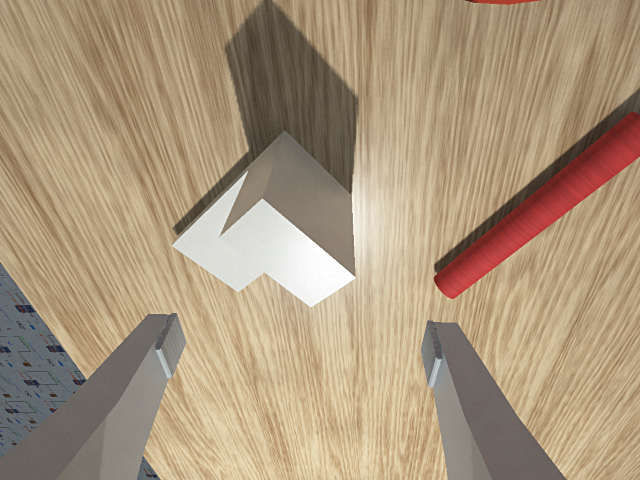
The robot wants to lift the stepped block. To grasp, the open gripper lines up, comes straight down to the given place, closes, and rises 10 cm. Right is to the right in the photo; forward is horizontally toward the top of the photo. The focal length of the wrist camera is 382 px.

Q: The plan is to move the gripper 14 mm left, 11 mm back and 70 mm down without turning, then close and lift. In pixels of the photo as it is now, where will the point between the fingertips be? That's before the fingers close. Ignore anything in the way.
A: [284, 233]

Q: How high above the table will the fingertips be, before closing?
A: 39 mm

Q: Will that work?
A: Yes.
